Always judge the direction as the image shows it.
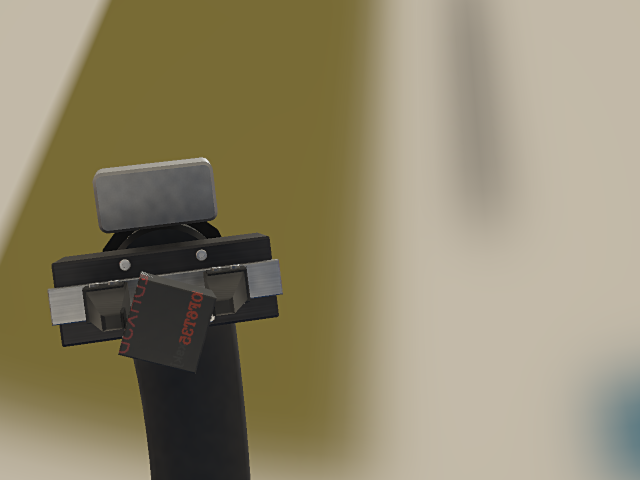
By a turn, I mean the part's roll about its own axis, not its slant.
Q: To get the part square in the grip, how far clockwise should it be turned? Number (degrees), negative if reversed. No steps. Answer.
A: -23
